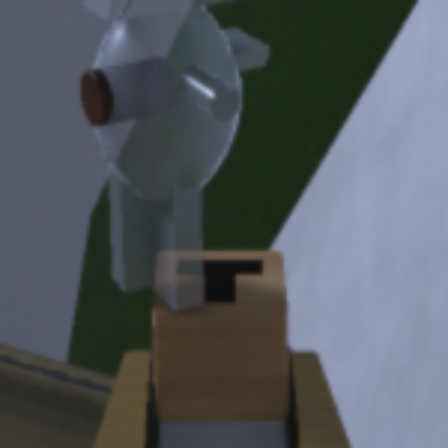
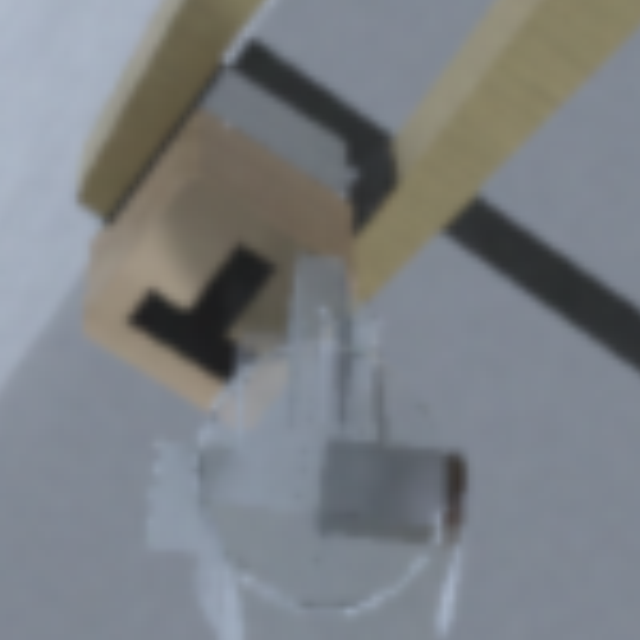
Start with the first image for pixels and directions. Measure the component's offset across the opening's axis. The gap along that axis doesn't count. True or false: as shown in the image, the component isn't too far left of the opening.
False

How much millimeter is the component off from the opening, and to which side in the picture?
6.0 mm to the left

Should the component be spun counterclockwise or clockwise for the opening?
Clockwise

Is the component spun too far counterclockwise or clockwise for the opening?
Counterclockwise

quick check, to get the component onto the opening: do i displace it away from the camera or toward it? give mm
away from the camera, 3.8 mm

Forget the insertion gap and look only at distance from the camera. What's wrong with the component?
Too close to the camera.
